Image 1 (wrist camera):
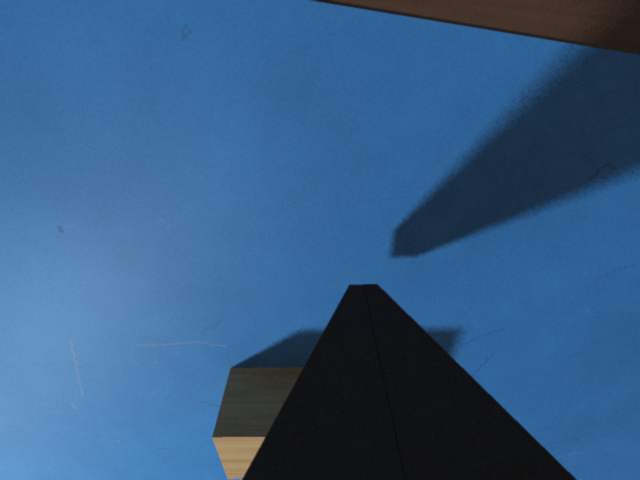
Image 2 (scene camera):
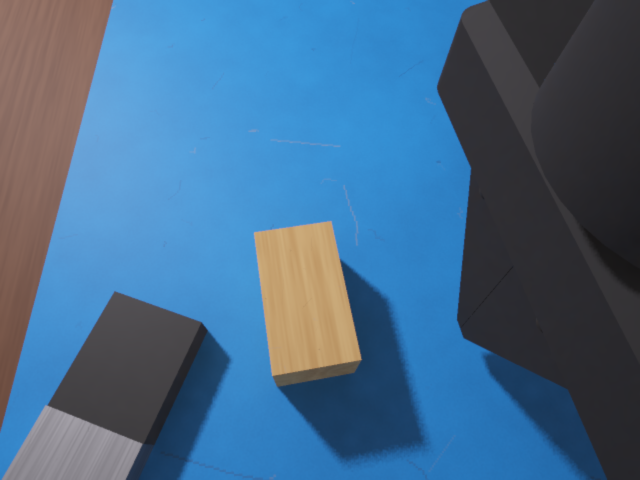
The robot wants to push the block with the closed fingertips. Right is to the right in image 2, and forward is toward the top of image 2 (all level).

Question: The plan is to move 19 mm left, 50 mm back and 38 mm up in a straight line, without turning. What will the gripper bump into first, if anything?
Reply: Nothing
